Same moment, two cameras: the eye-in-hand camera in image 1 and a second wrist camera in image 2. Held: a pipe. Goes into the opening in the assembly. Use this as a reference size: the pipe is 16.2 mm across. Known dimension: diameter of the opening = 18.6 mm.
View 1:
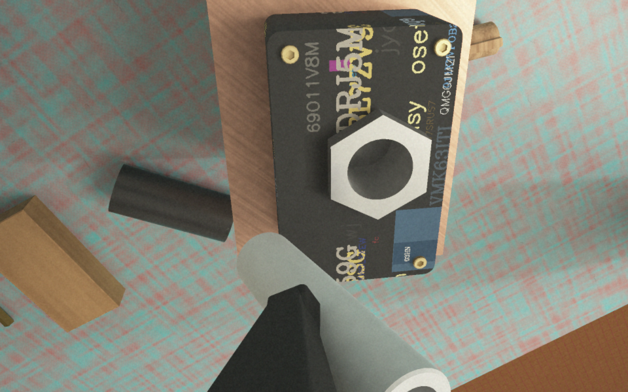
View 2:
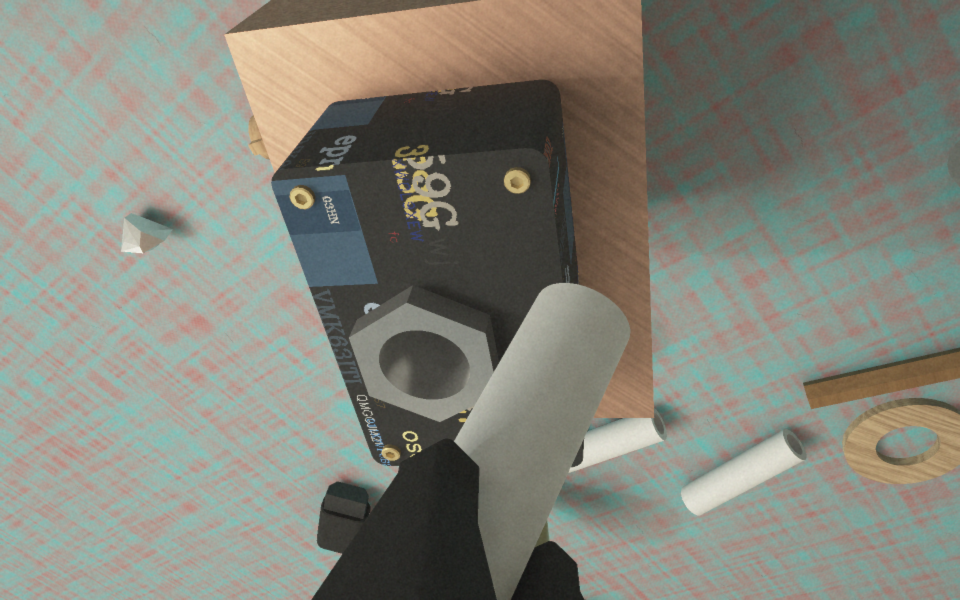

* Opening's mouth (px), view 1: (380, 170)
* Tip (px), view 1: (265, 260)
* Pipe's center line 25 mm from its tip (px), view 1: (305, 303)
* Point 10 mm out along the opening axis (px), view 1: (389, 186)
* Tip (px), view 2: (582, 319)
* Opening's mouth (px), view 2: (424, 366)
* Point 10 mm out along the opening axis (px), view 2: (413, 402)
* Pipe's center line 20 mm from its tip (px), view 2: (532, 416)
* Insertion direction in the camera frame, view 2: [0.15, -0.60, 0.78]
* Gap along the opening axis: 11 mm
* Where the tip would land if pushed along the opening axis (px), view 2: (584, 280)
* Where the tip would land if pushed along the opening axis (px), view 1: (264, 238)

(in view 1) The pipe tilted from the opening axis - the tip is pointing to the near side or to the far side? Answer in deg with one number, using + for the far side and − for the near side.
+5.6

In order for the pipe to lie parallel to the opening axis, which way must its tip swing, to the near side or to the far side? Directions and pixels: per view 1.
Near side

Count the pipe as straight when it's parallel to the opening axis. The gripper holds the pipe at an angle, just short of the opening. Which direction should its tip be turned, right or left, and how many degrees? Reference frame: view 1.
Right, 21.9 degrees

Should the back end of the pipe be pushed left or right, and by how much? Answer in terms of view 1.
Left, 21.9°

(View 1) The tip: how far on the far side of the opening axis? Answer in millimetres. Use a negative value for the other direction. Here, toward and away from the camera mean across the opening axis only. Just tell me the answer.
+12

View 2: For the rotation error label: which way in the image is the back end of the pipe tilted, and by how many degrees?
Left, 16.3°

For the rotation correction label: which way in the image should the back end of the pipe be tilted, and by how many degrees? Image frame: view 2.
Right, 16.3°

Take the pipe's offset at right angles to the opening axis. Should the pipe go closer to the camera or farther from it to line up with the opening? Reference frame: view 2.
Farther
